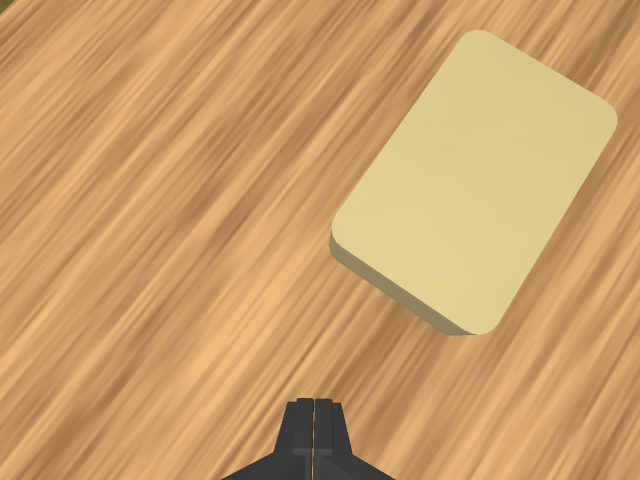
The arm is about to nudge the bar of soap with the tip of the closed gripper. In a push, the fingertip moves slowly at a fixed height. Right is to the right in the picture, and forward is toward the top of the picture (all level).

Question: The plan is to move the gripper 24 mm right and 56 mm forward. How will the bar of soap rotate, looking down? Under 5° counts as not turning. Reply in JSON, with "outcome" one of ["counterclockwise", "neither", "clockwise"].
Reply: {"outcome": "clockwise"}

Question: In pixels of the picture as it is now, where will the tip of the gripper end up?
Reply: [395, 222]

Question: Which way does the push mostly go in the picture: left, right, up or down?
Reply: up

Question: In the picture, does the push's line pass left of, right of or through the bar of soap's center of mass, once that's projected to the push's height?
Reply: Left of it

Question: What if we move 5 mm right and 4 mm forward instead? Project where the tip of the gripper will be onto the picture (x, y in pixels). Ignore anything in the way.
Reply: [331, 403]
